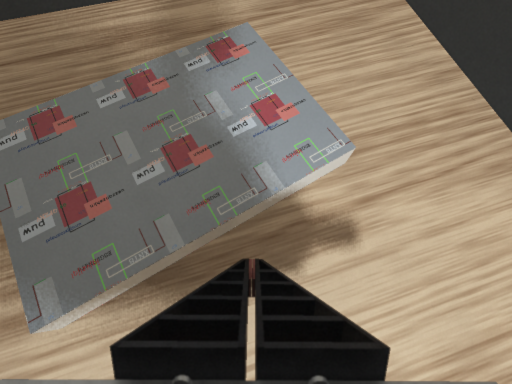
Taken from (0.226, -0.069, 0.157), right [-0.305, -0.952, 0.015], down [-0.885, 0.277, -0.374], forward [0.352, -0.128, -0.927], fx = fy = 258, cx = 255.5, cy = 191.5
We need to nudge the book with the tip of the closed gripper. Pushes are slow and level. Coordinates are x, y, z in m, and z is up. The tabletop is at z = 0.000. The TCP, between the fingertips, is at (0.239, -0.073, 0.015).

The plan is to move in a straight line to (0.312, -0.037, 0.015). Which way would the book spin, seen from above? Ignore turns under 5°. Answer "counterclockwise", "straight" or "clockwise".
clockwise

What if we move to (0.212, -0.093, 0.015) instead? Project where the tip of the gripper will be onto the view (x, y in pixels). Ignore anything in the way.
(305, 308)

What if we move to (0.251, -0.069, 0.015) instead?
(237, 247)
